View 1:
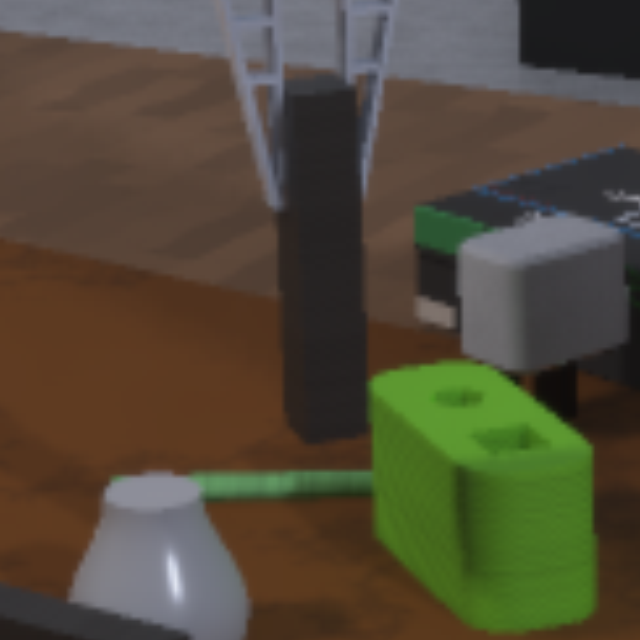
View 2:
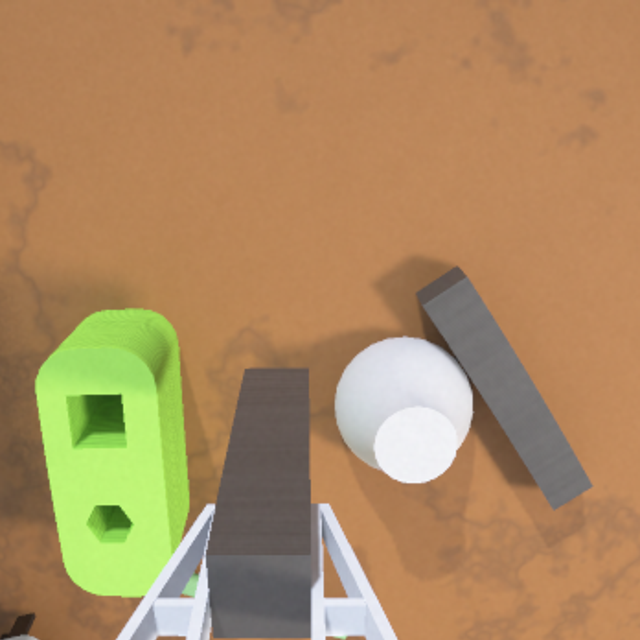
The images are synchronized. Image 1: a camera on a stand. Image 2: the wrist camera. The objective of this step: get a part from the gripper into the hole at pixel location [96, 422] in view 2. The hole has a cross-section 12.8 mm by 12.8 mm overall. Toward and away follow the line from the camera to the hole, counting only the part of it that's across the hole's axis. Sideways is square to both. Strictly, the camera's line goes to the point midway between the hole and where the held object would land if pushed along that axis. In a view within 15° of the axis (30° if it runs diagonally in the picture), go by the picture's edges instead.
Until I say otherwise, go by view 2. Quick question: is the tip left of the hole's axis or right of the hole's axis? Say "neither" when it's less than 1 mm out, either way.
Right
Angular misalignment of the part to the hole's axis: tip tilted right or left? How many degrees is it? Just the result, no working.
0.0°
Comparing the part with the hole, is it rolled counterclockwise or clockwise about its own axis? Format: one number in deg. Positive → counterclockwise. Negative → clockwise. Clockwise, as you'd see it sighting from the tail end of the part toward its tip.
0.5
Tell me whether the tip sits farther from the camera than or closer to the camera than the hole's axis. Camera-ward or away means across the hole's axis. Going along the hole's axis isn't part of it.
Closer
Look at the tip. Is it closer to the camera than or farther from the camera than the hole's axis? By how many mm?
Closer, 25 mm
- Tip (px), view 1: [327, 429]
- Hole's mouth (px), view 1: [509, 439]
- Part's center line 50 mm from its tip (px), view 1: [317, 172]
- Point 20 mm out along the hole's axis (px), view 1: [506, 340]
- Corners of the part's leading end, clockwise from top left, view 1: [285, 423], [346, 414], [370, 435], [307, 445]
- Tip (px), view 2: [277, 398]
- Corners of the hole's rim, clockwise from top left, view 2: [65, 395], [121, 394], [127, 448], [72, 448]
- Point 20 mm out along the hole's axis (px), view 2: [72, 461]
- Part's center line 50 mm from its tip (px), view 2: [266, 528]
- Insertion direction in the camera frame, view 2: [0.00, -0.48, 0.88]
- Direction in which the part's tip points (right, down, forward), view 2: [0.00, -0.48, 0.88]
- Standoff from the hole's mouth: 11 mm
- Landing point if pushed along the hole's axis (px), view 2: [279, 378]
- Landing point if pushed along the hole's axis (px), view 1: [329, 486]
